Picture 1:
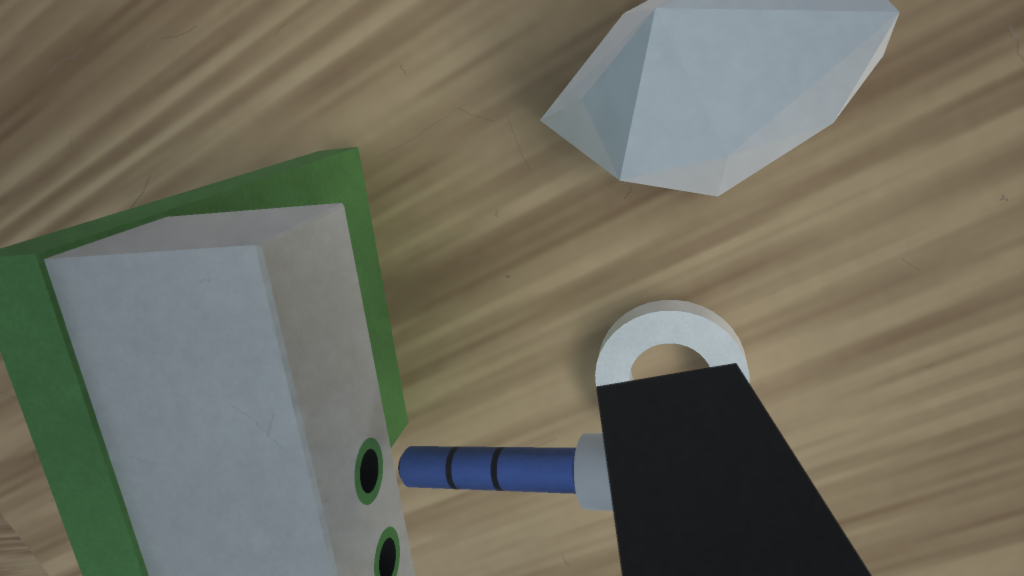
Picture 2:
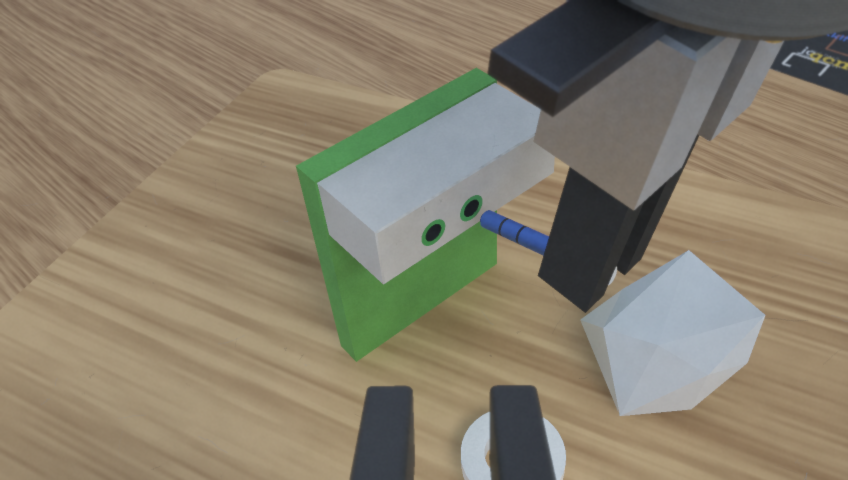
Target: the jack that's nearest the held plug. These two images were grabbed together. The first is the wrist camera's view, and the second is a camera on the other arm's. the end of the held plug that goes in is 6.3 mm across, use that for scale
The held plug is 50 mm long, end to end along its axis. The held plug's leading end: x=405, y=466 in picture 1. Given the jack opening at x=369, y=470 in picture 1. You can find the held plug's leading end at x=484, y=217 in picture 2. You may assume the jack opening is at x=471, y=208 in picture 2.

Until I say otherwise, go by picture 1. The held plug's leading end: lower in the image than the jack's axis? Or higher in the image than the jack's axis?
higher
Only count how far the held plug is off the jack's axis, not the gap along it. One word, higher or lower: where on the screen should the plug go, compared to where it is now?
lower
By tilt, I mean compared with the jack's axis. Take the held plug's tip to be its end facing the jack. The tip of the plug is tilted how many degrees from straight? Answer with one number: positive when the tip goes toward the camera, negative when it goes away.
-10.7°
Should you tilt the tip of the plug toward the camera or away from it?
toward
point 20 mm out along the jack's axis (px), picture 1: x=489, y=473
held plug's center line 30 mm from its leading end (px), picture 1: x=586, y=470
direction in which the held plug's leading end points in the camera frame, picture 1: [-0.91, 0.08, 0.41]
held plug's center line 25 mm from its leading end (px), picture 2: x=542, y=244
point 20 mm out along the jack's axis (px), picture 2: x=512, y=238
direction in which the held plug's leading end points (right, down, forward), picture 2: [-0.69, -0.36, 0.63]
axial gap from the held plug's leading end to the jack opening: 6.1 mm
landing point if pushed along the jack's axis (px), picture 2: x=472, y=208
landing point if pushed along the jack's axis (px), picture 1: x=370, y=465
